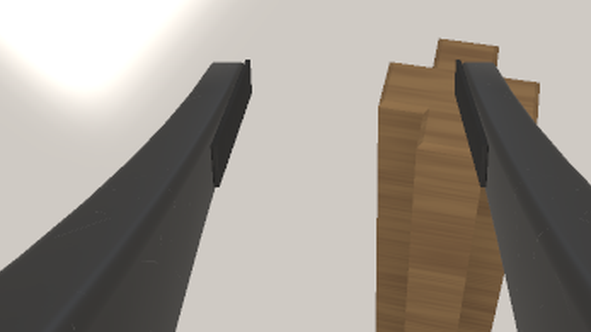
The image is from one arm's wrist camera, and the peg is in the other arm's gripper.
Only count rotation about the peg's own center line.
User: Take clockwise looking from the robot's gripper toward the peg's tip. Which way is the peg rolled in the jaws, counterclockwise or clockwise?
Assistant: Clockwise
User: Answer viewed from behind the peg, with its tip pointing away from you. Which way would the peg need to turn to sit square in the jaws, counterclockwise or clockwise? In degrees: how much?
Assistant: Counterclockwise, 16.3 degrees
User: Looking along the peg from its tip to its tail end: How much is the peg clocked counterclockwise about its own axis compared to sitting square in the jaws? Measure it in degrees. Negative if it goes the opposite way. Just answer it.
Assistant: +16.3
